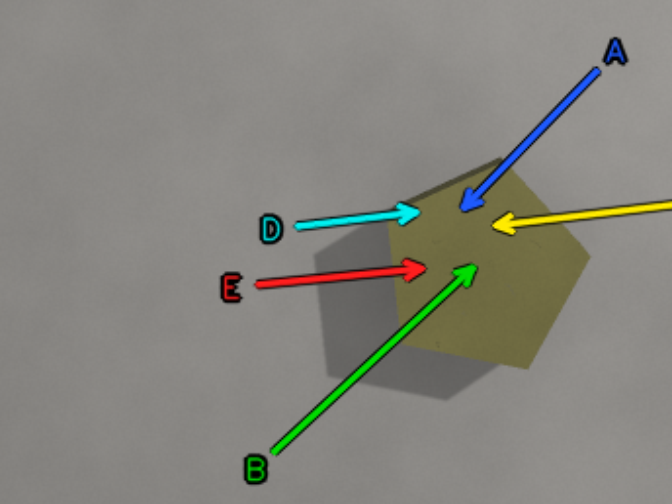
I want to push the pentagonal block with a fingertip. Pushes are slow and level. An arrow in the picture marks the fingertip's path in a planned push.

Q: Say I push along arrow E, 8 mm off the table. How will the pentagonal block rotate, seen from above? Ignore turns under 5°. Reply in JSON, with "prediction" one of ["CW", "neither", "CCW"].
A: {"prediction": "neither"}
